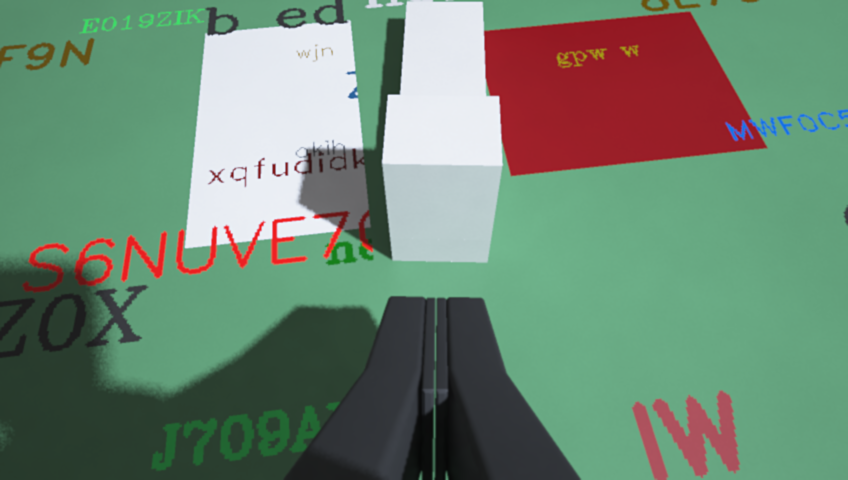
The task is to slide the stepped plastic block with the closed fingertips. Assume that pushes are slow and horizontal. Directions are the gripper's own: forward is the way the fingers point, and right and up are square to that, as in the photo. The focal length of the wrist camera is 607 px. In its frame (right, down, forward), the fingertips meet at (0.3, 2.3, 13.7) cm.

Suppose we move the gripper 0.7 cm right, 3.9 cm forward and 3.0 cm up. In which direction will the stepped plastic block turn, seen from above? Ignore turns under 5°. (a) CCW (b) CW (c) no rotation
c

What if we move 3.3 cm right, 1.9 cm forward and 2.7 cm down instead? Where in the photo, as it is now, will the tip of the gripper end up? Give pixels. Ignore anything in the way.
(556, 398)

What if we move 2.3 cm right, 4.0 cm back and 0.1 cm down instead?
(572, 468)

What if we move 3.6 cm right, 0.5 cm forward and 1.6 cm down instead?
(583, 394)

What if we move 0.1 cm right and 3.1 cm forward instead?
(441, 286)

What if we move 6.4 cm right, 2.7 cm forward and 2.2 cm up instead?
(689, 214)

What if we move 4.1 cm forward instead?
(436, 271)

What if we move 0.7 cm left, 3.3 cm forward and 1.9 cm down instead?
(412, 343)
